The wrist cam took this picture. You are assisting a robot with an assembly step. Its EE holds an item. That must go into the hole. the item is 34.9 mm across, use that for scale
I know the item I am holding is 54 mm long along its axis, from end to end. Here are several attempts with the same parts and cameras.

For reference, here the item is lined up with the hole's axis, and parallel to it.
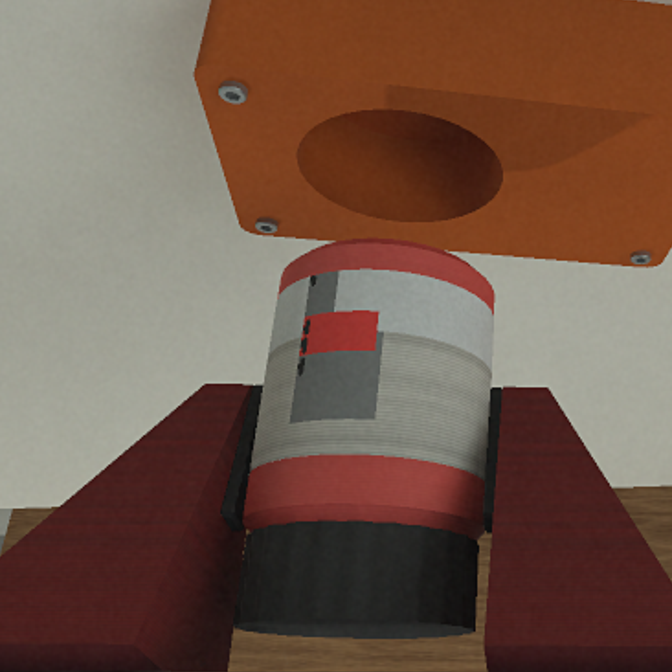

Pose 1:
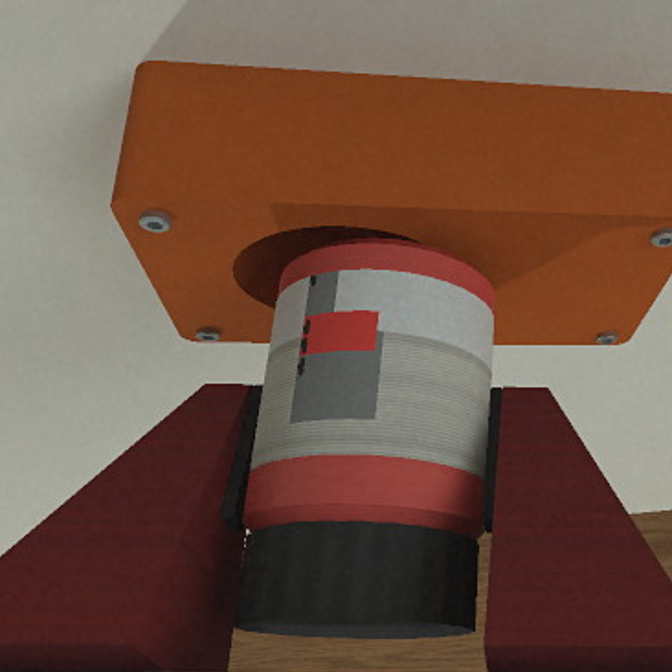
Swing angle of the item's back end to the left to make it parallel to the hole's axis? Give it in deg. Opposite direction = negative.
-3.7

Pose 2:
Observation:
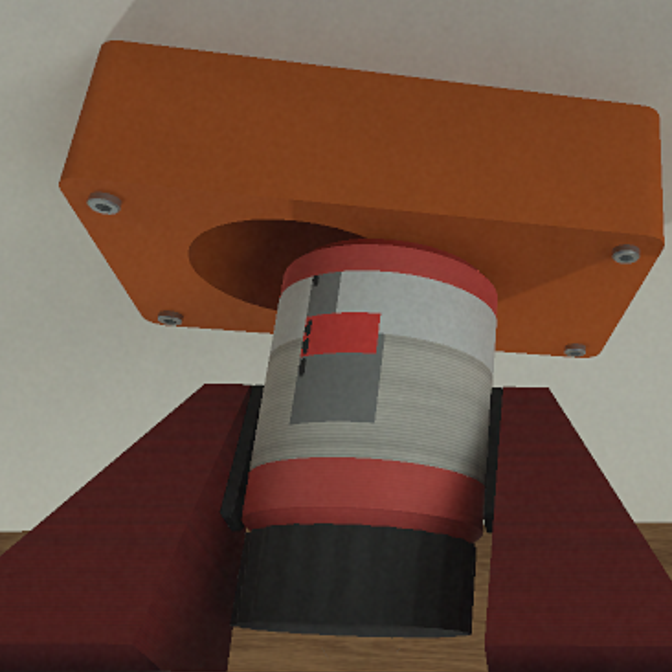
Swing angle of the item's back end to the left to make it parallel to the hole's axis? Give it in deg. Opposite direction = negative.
-0.3
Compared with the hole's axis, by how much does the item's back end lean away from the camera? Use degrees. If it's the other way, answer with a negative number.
0.7

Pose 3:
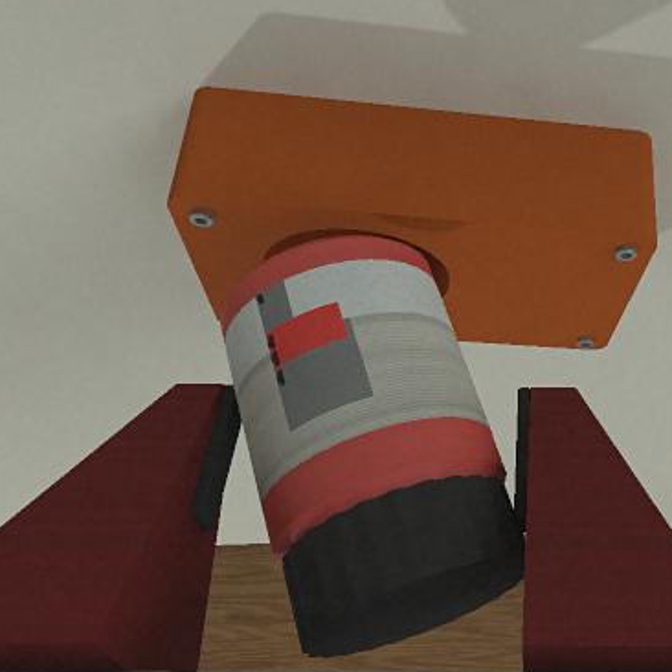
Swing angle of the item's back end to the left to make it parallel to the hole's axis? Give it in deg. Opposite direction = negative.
20.3
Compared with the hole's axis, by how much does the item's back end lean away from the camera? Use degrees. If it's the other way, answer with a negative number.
-8.4

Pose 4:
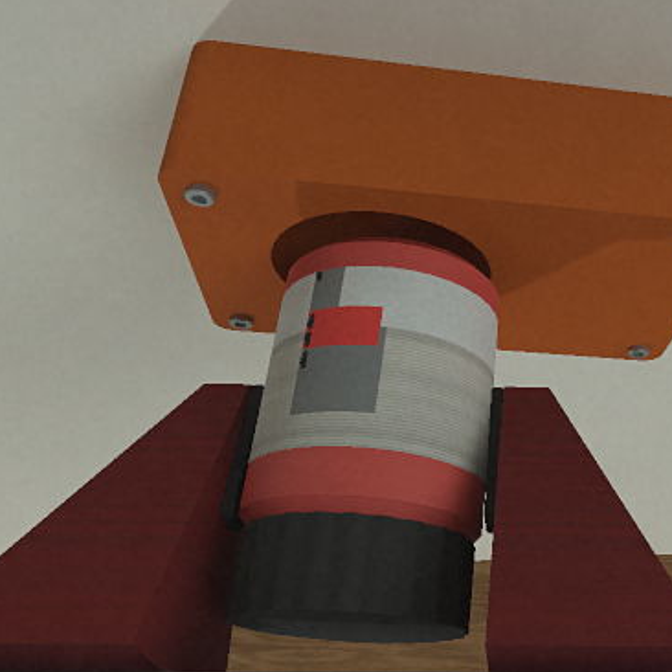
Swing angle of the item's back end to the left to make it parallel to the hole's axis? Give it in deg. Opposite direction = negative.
-1.7

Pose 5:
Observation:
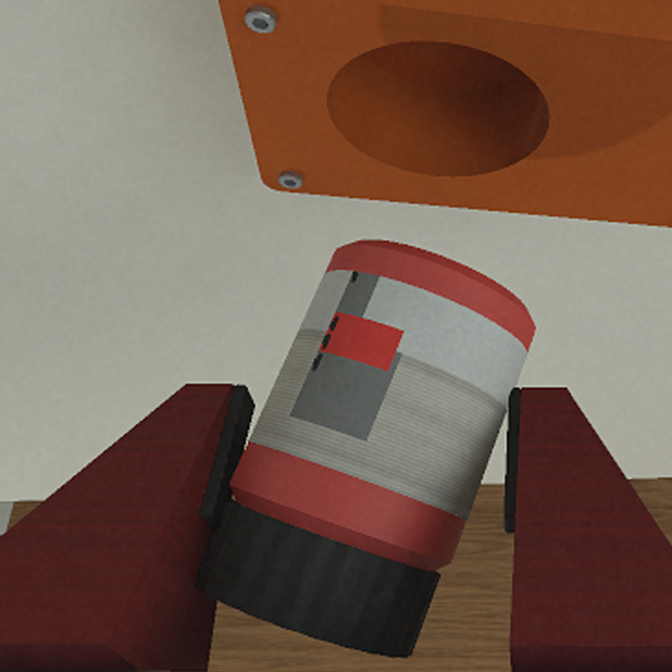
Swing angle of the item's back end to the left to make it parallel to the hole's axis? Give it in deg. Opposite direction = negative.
-17.2
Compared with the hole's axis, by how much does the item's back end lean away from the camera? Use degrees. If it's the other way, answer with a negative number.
10.0

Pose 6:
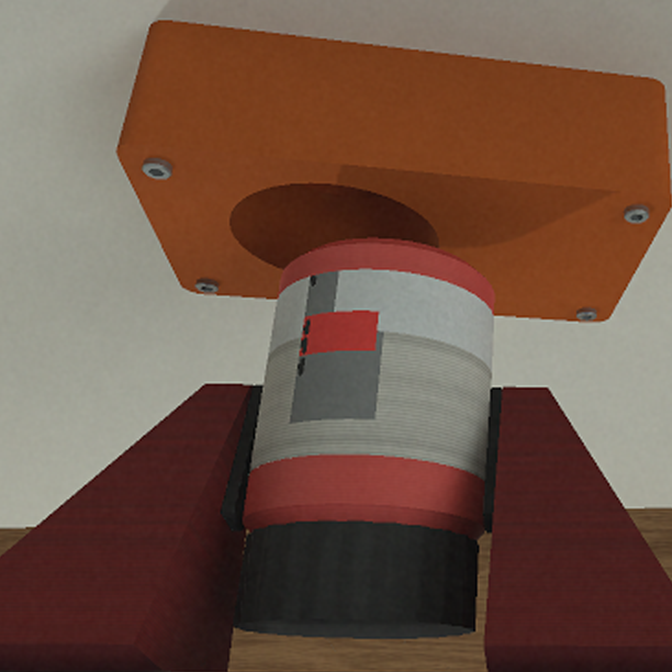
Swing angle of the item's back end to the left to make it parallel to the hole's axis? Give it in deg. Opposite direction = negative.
0.0
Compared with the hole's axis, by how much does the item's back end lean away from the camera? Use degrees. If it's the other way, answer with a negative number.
0.0

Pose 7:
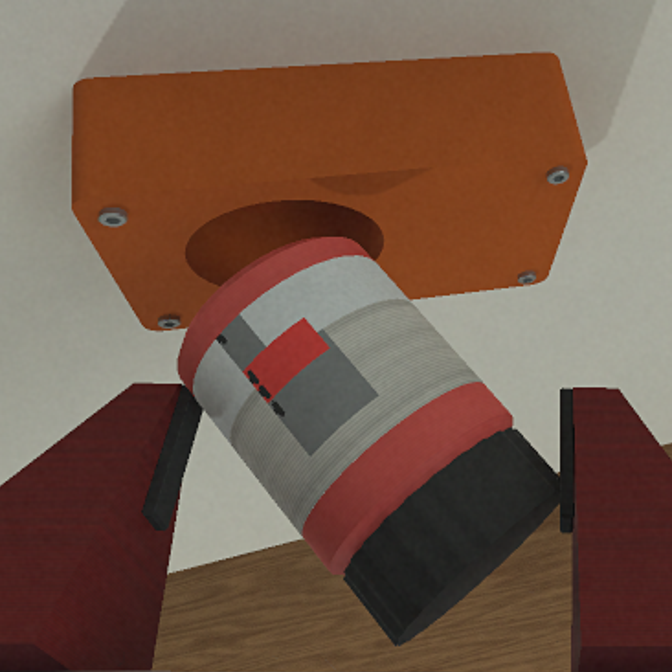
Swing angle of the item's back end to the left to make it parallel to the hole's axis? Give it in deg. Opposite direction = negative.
29.4
